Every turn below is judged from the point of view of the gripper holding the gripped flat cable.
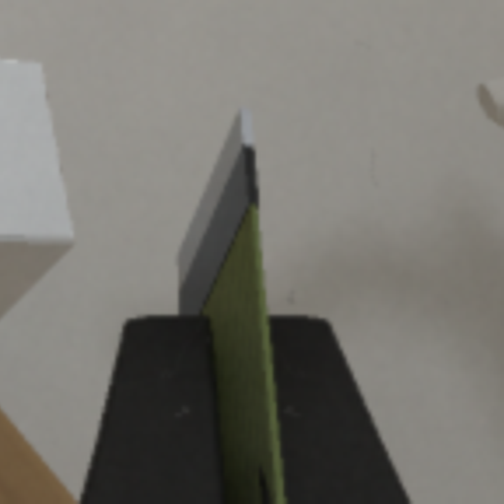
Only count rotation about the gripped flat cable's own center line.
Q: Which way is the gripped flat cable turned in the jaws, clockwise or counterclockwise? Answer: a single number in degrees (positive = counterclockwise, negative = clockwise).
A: -15
